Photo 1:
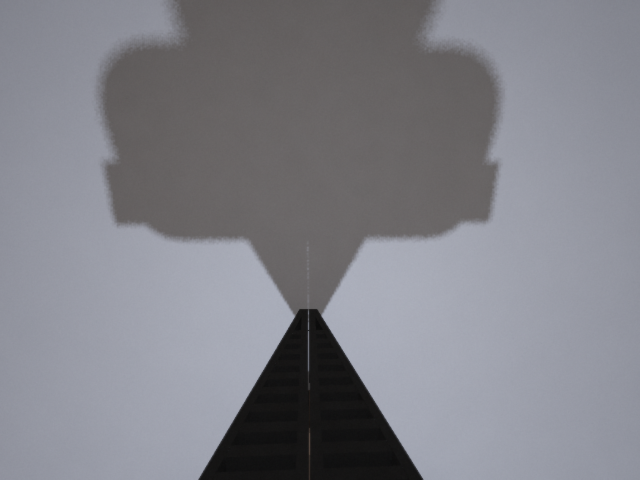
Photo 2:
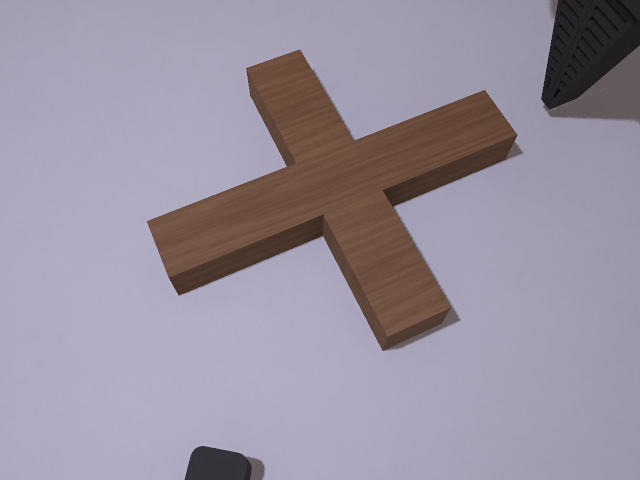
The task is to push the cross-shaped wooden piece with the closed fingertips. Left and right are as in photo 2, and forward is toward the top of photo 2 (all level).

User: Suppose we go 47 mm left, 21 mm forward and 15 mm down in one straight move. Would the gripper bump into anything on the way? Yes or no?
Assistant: Yes
